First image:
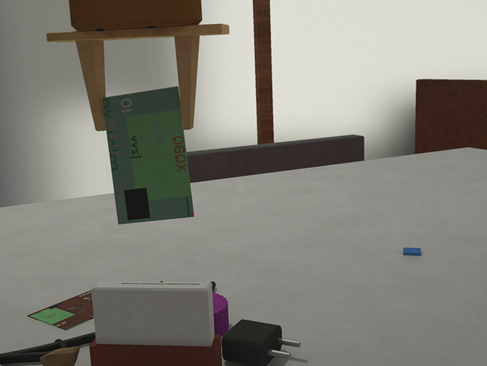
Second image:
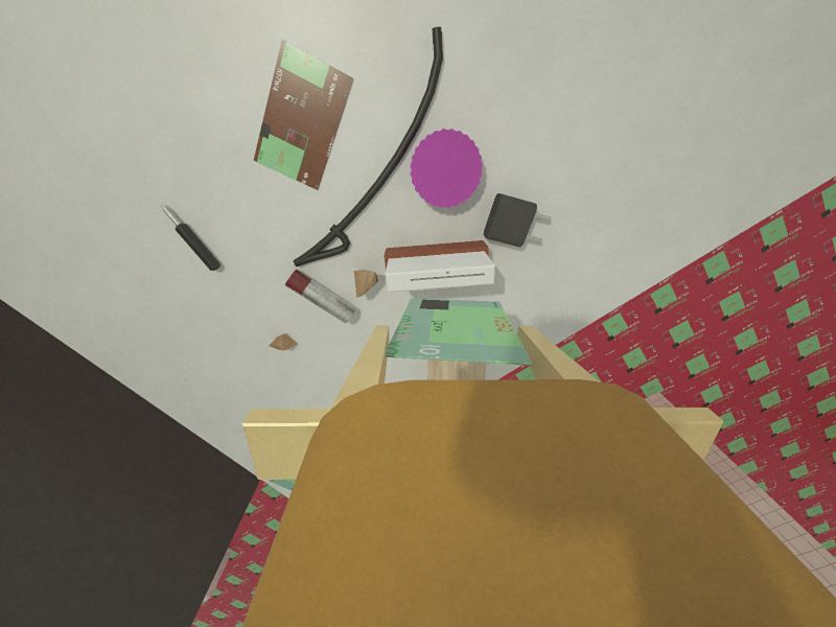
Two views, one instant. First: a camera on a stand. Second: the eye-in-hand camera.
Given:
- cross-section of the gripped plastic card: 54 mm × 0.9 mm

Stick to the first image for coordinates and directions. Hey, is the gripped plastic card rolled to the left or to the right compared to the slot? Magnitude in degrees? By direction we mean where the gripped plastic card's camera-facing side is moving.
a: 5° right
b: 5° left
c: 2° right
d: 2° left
b

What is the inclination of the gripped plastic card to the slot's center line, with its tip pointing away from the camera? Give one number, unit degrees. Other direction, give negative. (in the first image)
-10

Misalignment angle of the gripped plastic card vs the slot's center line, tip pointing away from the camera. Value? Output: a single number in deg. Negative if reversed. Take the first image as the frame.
-10

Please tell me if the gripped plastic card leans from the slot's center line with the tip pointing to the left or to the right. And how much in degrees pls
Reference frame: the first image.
Right, 3°

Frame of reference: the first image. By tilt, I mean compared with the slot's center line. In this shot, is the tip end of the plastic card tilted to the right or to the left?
It's tilted to the right.

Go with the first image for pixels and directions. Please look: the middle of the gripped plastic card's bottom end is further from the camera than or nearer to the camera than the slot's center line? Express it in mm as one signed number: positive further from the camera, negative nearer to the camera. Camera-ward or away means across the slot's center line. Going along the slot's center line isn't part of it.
0.0
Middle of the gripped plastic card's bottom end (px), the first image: (155, 220)
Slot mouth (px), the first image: (160, 283)
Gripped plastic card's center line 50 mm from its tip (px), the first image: (146, 146)
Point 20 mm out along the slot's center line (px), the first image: (158, 255)
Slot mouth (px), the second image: (447, 277)
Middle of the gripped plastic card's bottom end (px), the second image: (454, 300)
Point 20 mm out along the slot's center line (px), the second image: (450, 286)
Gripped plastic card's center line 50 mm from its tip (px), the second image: (455, 327)
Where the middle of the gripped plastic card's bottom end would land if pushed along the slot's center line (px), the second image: (447, 277)
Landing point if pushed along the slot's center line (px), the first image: (160, 283)
